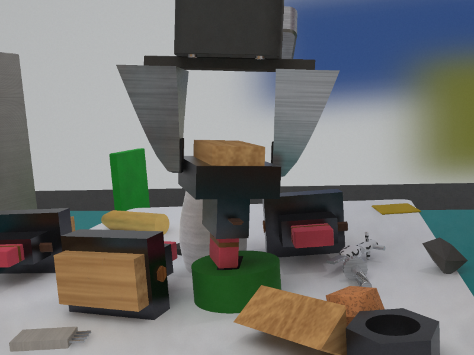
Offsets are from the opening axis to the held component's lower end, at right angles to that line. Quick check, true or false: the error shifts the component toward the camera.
True
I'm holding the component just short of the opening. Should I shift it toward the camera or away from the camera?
I should shift it away from the camera.
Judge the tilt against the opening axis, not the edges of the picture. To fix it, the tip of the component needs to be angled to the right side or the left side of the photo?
It needs to be angled to the right side.
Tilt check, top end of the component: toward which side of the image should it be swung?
Left
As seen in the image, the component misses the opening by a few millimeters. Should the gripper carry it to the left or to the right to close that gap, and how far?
To the right, 4 mm
